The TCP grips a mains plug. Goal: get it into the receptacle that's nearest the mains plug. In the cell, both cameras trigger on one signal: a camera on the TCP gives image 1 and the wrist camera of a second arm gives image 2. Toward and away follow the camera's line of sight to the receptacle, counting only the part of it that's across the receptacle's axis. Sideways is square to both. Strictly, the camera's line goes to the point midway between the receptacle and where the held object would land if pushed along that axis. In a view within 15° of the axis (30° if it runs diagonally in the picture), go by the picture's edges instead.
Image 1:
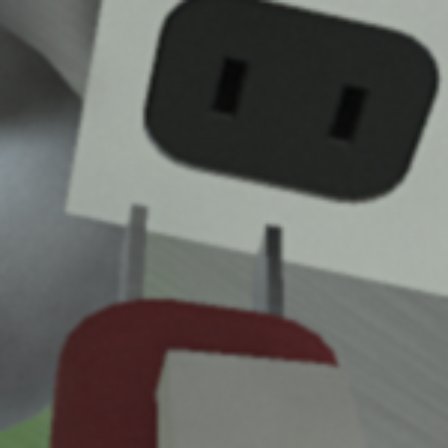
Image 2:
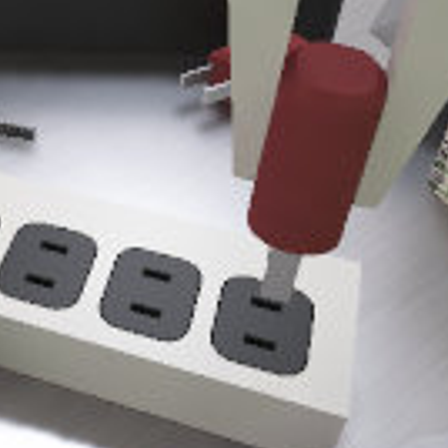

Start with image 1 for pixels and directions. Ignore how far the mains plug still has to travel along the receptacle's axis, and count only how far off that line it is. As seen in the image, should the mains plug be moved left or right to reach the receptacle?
Right

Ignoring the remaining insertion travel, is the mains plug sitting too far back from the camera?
No.

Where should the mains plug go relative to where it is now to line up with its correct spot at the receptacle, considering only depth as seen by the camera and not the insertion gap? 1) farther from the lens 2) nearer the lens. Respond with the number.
1

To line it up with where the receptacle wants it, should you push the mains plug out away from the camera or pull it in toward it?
Push out

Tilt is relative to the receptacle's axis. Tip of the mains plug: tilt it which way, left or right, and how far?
6° to the right

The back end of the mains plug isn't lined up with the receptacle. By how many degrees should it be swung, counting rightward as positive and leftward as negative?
-6°
